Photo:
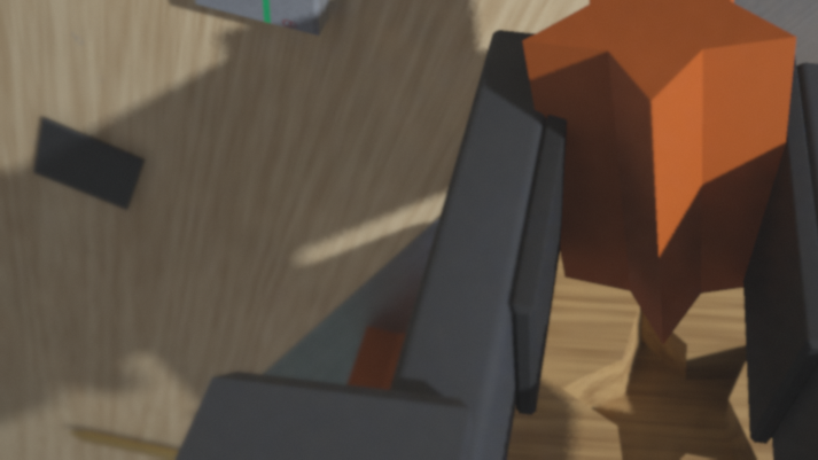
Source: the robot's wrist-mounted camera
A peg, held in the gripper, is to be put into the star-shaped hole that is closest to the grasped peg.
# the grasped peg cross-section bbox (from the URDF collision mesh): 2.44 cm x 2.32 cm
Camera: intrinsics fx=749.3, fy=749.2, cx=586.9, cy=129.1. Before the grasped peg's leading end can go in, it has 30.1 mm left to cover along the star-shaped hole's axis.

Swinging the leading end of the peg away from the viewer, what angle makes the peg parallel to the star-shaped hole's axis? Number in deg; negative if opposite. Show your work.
If it were straight, the peg would be seen about 35° from end-on
It's seen about 40° from end-on
Its back end leans 40 - 35 = 5° away from the viewer, so its leading end points toward the viewer
=> 5

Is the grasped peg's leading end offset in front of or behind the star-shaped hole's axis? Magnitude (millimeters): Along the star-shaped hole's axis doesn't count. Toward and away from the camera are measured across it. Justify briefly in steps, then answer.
Leading end at (666, 254), star-shaped hole at (668, 395)
Gap along the axis ≈ 30.1 mm
Pushed straight in, it lands at (664, 370)
Its miss has a component of 24.2 px away from the viewer
Scale that way ≈ 6.33 px/mm
Offset = 24.2 / 6.33 = 3.8 mm
=> behind, 3.8 mm

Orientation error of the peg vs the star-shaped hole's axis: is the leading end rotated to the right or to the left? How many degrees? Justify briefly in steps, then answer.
Leading end at (666, 254)
30 mm back along its center line: (659, 54)
If it were straight, that would be at (671, 69)
The difference has a component of 12.6 px to the left
At about 10.49 px/mm, that's 12.6 / 10.49 = 1.2 mm
Its back end leans asin(1.2 / 30) = 2° that way, so its leading end points to the right
=> right, 2 degrees

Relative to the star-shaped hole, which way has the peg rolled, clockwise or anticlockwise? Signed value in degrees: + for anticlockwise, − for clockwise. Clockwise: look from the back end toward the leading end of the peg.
18

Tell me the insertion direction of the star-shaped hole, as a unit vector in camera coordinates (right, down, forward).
[0.06, 0.70, 0.71]

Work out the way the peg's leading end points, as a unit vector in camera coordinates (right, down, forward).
[0.09, 0.76, 0.65]

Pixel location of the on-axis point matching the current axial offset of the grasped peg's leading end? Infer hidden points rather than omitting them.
(672, 281)
